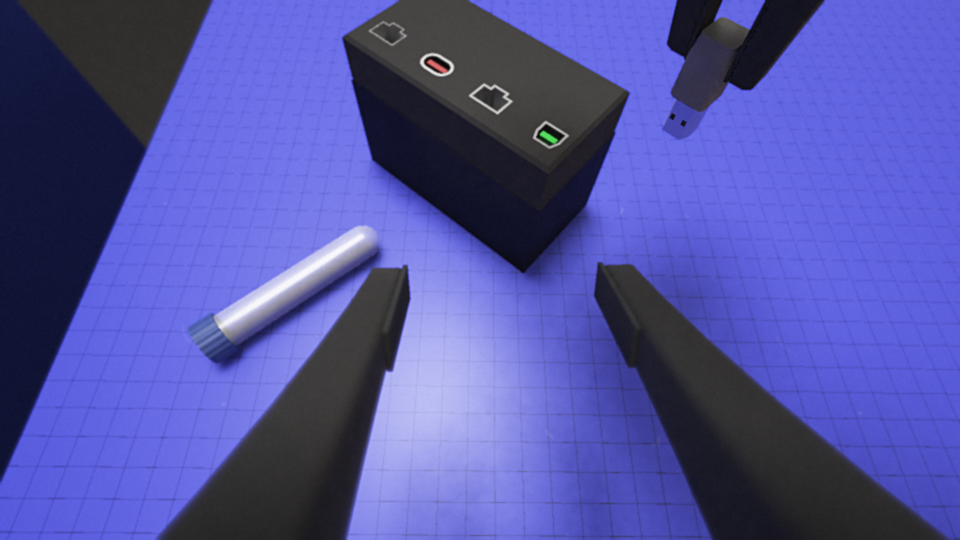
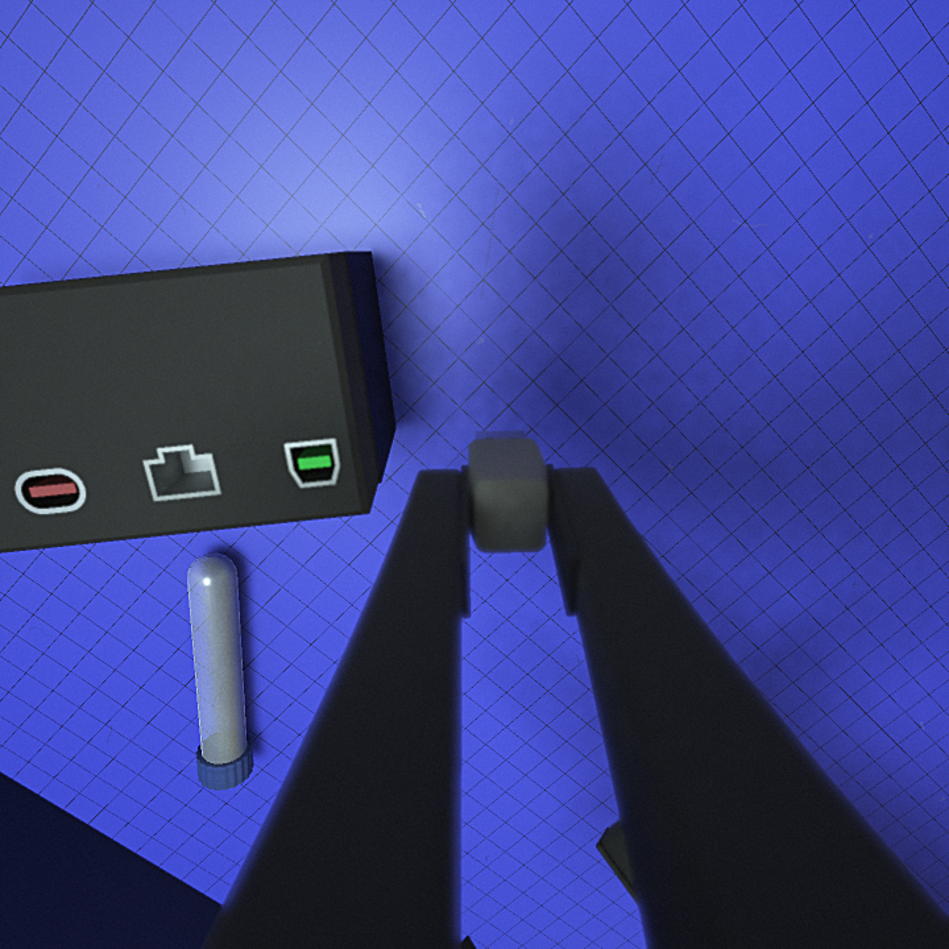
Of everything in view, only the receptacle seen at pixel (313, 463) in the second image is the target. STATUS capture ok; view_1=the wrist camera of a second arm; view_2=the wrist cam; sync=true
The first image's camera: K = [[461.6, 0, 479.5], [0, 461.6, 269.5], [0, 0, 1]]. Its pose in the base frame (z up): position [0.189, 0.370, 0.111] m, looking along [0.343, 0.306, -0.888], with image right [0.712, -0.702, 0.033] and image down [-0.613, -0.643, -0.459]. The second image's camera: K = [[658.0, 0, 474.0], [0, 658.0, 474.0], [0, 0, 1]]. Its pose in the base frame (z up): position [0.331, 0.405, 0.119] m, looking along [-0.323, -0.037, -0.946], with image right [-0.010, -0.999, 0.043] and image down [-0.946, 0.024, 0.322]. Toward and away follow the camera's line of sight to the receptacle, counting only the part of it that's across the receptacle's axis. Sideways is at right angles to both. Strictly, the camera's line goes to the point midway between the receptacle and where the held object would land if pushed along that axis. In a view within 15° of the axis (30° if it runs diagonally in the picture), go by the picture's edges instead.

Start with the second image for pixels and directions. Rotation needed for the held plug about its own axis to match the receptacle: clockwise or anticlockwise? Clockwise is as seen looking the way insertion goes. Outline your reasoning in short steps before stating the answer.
Across its tip, its midline runs from (475, 452) to (523, 451)
Matched to the receptacle, that would run from (475, 454) to (523, 449)
So it's rolled about 5° clockwise
So: anticlockwise
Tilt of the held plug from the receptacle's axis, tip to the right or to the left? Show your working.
Tip at (499, 451)
20 mm back along its center line: (506, 491)
If it were straight, that would be at (510, 493)
The difference has a component of 4.9 px to the left
At about 7.18 px/mm, that's 4.9 / 7.18 = 0.7 mm
Its back end leans asin(0.7 / 20) = 2° that way, so its tip points to the right
So: right
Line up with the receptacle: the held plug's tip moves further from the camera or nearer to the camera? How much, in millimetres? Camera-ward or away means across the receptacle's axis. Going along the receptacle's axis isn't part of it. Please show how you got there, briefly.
The second image: tip at (499, 451), receptacle at (313, 463)
The first image: tip at (677, 129), receptacle at (549, 135)
Let g be the gap along the axis, d the offset away from the second image's camera, and s the offset to the right in the second image
s ≈ 32.3 mm
In the second image it looks -17.1 mm out along the axis: 0.36 g + 0.88 d - 0.31 s = -17.1
In the first image it looks 8.8 mm out along the axis: 0.7 g - 0.49 d - 0.52 s = 8.8
Solving: g = 24.0 mm, d = -17.9 mm
So: 17.9 mm further
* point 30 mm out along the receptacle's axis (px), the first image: (566, 61)
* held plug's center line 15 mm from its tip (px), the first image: (700, 85)
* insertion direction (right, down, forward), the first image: [-0.03, 0.46, 0.89]
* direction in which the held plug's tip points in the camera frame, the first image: [-0.03, 0.49, 0.87]
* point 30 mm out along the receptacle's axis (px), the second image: (278, 521)
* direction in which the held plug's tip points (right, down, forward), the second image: [-0.01, -0.30, 0.95]
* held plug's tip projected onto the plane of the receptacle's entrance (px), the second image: (489, 417)
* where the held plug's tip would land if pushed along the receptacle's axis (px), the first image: (647, 181)
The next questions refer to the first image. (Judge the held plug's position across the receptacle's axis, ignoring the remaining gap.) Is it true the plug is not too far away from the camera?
Yes
